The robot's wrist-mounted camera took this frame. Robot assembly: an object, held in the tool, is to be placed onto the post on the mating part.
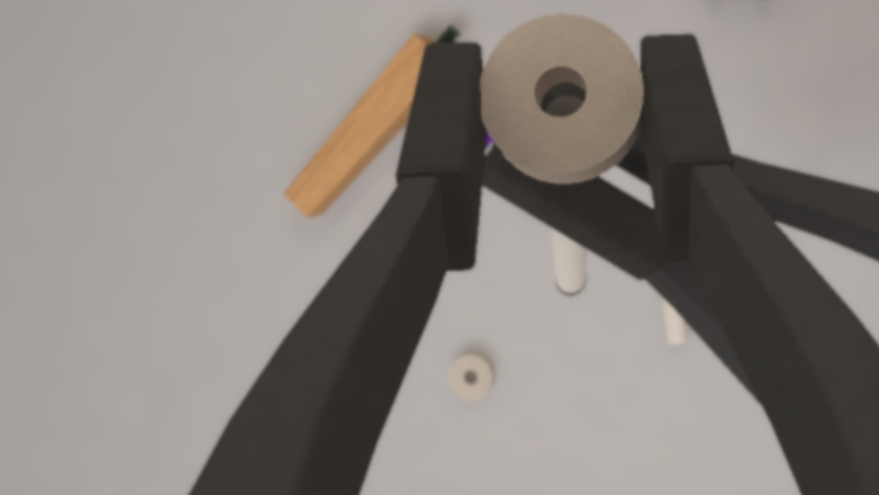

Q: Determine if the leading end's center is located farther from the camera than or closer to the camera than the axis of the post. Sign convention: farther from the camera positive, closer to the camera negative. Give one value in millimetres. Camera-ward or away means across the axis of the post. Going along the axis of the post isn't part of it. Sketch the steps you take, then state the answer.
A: Leading end at (565, 106), post at (567, 115)
Gap along the axis ≈ 3.9 mm
Pushed straight on, it lands at (565, 115)
Its miss has a component of 0.3 px farther from the camera
Scale that way ≈ 6.56 px/mm
Offset = 0.3 / 6.56 = 0.0 mm
Answer: 0.0
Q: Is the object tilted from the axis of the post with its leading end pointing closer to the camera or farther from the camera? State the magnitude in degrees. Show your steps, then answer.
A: If it were straight, the object would be seen about 20° from end-on
It's seen about 15° from end-on
Its tail end leans 20 - 15 = 5° closer to the camera, so its leading end points farther from the camera
Answer: 5° farther
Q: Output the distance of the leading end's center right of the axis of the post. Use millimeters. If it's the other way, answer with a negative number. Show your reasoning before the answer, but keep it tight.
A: Leading end at (565, 106), post at (567, 115)
Gap along the axis ≈ 3.9 mm
Pushed straight on, it lands at (565, 115)
Its miss has a component of 1.4 px left
Scale that way ≈ 6.96 px/mm
Offset = 1.4 / 6.96 = 0.2 mm
Answer: -0.2
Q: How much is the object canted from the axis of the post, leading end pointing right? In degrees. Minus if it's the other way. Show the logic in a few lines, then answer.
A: Leading end at (565, 106)
10 mm back along its center line: (558, 86)
If it were straight, that would be at (564, 79)
The difference has a component of 6.2 px left
At about 7.67 px/mm, that's 6.2 / 7.67 = 0.8 mm
Its tail end leans asin(0.8 / 10) = 5° that way, so its leading end points right
Answer: 5
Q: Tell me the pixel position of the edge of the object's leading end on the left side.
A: (488, 109)
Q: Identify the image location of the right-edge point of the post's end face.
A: (589, 115)
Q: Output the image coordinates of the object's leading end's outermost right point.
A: (643, 102)
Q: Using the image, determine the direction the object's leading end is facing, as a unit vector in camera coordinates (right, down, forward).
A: [0.07, 0.30, 0.95]
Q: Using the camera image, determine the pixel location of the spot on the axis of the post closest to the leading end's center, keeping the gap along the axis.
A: (567, 106)
